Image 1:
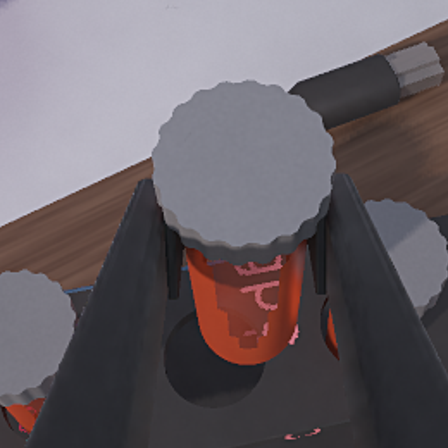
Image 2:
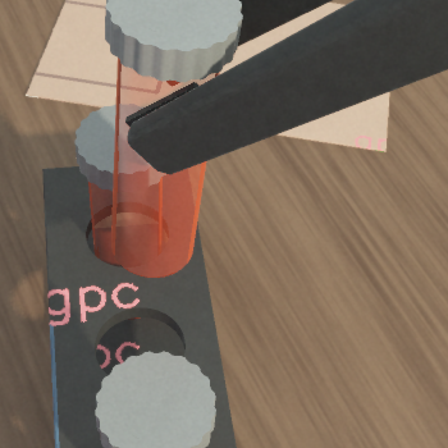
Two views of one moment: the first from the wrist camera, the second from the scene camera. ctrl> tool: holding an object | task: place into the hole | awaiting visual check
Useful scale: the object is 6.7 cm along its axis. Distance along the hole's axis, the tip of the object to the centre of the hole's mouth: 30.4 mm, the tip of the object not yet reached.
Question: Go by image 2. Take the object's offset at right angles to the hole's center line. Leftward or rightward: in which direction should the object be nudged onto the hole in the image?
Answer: Leftward

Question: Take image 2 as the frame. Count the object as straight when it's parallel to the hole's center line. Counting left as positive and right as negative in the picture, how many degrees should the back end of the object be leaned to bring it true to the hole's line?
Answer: 3°

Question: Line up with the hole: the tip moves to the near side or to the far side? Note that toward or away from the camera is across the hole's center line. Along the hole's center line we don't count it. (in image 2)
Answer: Near side

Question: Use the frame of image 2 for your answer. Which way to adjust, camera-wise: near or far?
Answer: Near.

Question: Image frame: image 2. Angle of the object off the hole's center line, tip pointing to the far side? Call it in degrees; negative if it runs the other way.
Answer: 0
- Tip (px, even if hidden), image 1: (247, 316)
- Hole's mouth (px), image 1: (214, 355)
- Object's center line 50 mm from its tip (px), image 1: (245, 211)
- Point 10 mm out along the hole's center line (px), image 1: (212, 340)
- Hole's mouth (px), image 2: (140, 345)
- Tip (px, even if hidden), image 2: (152, 246)
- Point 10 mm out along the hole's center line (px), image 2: (139, 324)
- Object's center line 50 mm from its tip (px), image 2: (167, 80)
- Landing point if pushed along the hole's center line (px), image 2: (152, 319)
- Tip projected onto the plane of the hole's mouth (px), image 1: (251, 365)
